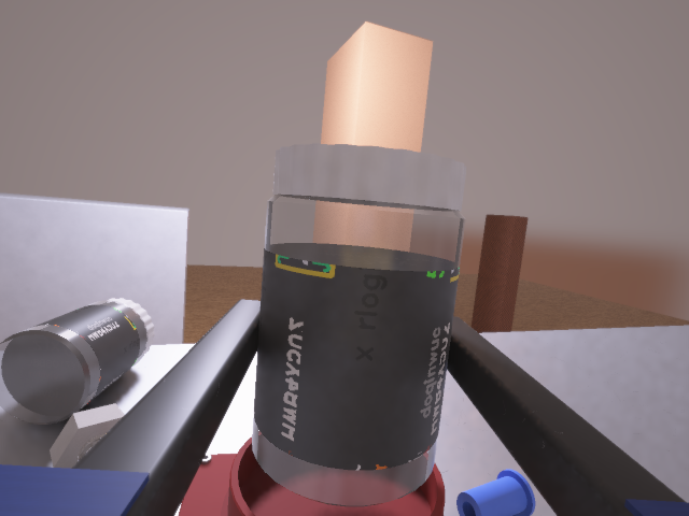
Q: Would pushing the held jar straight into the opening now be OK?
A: Yes. It's lined up and straight, so guide it straight in.
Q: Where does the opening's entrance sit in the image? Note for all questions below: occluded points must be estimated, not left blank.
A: (338, 466)
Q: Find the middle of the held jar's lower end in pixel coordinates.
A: (343, 443)
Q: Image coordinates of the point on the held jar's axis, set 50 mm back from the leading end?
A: (357, 289)
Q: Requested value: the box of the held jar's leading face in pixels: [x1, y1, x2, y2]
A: [258, 401, 427, 506]
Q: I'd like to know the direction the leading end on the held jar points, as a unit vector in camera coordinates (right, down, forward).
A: [-0.09, 0.99, 0.12]
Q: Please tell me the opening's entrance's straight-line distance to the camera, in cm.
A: 14.1 cm
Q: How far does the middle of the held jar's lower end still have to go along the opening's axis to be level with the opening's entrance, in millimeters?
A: 8.5 mm
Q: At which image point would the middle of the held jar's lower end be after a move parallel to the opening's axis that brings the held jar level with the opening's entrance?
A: (340, 467)
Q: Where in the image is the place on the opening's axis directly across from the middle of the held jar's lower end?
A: (340, 441)
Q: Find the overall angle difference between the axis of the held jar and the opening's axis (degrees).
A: 0.2°
